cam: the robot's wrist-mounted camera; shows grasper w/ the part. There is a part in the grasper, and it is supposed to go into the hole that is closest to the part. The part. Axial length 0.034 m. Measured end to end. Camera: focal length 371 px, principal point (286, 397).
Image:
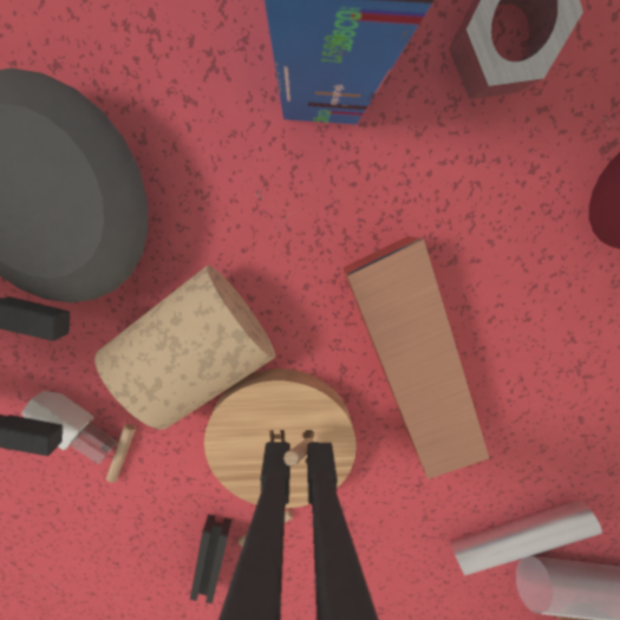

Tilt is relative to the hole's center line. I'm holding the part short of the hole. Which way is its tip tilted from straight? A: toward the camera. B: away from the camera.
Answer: B
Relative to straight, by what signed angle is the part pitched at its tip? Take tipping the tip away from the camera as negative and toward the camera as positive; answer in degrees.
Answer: -25°
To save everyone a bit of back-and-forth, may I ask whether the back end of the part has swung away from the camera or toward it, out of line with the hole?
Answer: Toward
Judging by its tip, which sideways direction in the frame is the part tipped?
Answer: Right
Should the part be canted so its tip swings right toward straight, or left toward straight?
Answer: Left
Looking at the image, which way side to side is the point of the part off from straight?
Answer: Right
